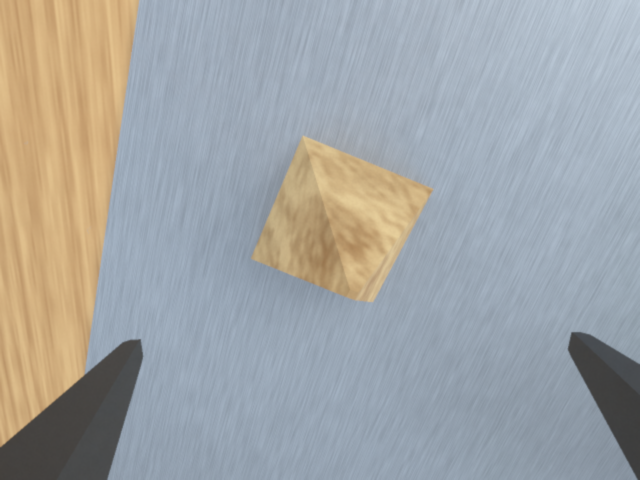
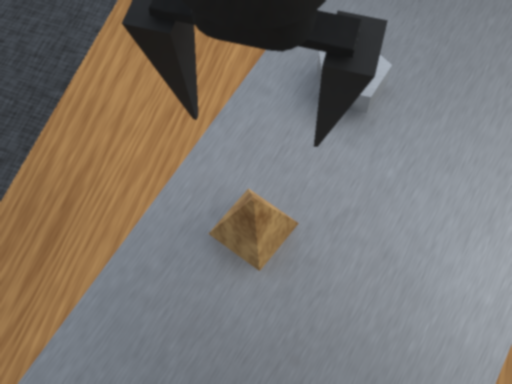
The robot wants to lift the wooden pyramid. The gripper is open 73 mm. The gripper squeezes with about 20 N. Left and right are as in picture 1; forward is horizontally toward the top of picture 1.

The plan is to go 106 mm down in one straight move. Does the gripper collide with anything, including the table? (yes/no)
yes
